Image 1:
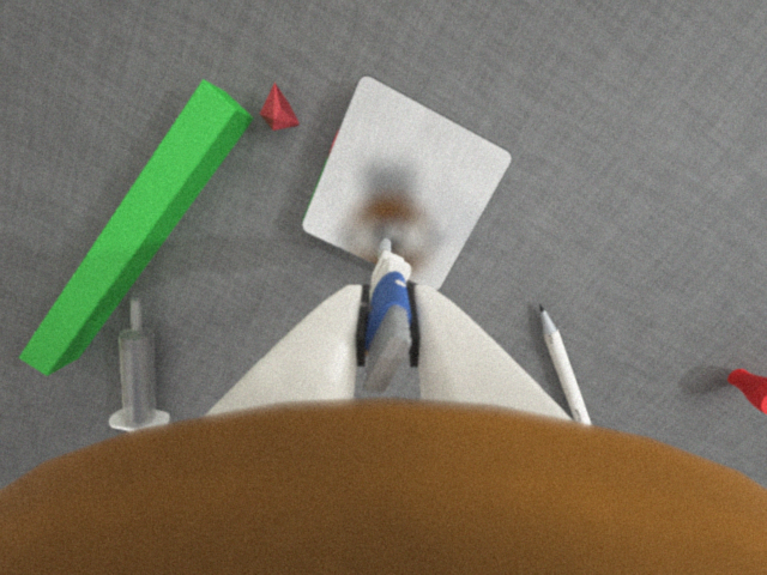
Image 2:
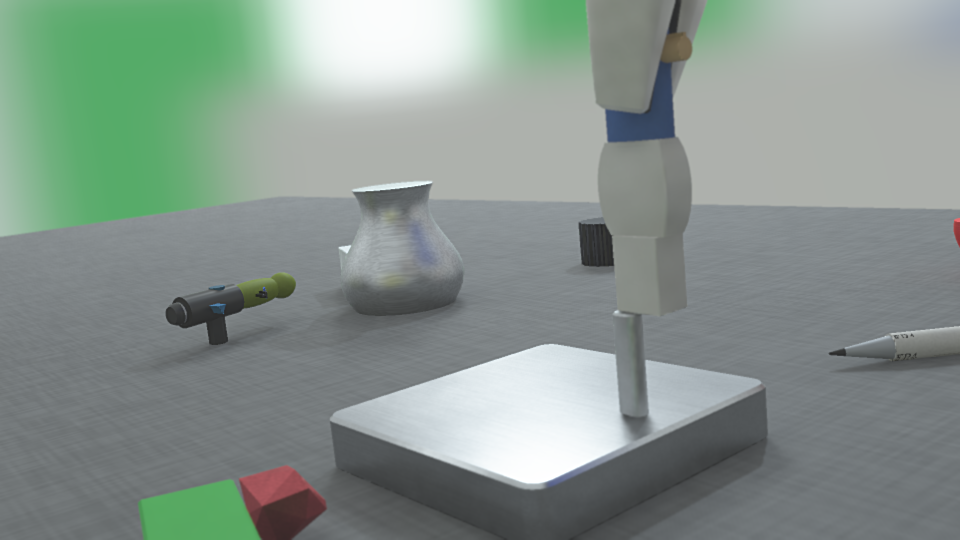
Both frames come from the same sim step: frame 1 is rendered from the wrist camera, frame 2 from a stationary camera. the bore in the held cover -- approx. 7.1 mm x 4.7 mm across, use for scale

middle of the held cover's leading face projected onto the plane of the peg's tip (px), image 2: (652, 310)
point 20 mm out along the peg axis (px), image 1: (383, 266)
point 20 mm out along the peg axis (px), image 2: (620, 220)
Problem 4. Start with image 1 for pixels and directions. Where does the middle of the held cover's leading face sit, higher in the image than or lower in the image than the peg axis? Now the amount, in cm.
lower, 0.5 cm
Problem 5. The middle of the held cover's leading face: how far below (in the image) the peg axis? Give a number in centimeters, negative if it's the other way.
+0.5
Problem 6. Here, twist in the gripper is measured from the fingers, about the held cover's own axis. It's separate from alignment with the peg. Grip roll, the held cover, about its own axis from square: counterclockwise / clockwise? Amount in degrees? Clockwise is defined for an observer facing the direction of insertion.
clockwise, 26°
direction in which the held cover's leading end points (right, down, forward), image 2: [0.10, 0.98, 0.17]
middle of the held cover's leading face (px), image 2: (652, 309)
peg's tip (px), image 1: (384, 254)
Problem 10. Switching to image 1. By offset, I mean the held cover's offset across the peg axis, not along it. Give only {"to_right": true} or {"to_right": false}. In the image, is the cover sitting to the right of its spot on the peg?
{"to_right": true}
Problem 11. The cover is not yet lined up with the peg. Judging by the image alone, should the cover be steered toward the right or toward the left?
Toward the left
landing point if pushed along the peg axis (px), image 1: (388, 266)
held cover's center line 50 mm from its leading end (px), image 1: (387, 308)
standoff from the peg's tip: 0.0 cm
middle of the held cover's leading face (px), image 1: (388, 266)
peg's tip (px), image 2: (626, 312)
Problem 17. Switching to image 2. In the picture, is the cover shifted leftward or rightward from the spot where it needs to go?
It's shifted rightward.
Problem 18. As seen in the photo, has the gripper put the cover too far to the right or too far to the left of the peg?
It has put it too far to the right.
